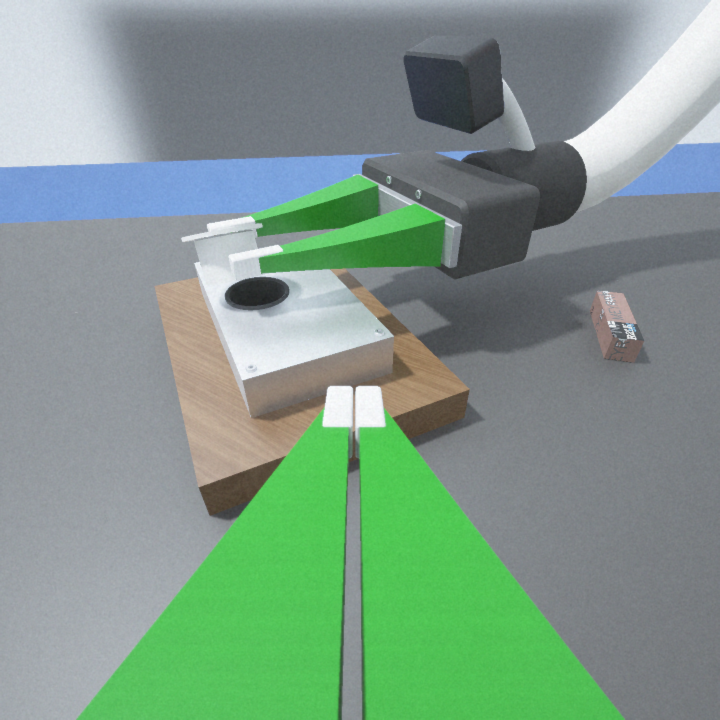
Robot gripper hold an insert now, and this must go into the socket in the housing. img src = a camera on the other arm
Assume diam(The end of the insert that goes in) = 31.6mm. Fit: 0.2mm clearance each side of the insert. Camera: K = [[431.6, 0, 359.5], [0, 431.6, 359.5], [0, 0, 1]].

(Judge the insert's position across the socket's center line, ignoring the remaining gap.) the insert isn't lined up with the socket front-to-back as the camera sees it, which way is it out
forward, toward the camera
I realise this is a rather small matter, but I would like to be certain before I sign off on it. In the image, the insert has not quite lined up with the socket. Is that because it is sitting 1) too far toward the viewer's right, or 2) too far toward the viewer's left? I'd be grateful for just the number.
2
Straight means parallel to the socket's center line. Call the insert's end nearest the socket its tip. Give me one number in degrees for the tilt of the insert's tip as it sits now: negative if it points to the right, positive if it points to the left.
-4°
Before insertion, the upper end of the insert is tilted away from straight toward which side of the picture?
Left
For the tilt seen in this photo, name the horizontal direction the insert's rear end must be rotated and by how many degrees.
Right, 4°
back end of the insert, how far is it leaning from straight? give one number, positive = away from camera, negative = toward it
+21°
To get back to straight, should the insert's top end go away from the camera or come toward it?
Toward
